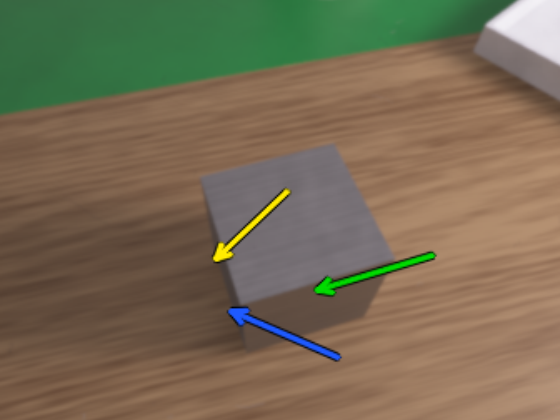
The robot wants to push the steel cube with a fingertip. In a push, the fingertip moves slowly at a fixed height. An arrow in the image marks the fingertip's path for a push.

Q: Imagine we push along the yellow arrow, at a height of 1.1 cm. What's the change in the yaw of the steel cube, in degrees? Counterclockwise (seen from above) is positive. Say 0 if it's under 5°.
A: 22
